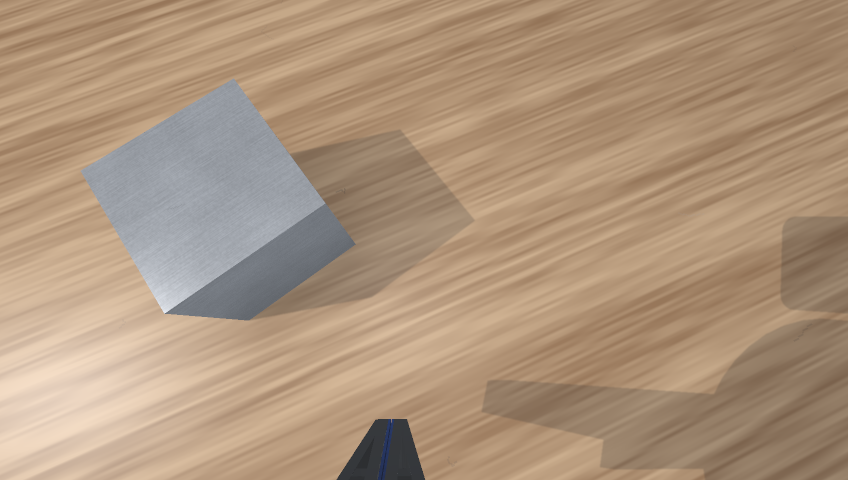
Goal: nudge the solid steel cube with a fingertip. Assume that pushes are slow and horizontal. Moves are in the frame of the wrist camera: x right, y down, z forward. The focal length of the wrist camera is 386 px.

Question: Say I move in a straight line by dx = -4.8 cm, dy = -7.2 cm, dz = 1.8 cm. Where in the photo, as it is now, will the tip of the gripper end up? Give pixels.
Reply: (246, 185)

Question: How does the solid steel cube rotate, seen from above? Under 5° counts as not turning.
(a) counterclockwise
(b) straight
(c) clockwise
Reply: a
